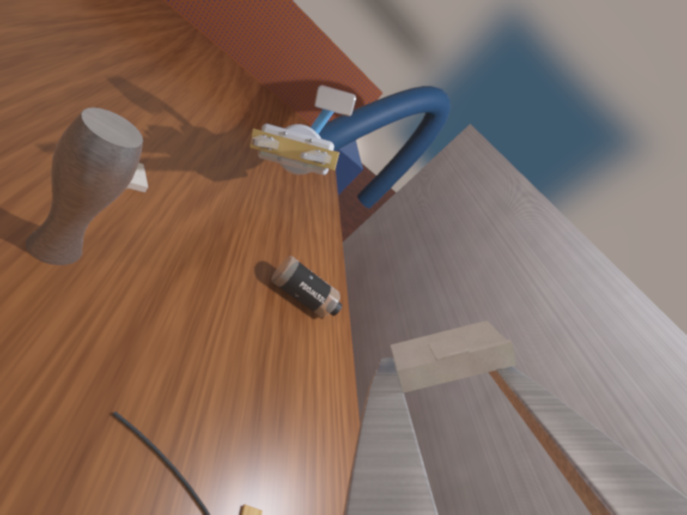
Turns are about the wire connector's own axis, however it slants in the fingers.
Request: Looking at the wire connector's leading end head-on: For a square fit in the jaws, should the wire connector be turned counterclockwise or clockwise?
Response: Counterclockwise
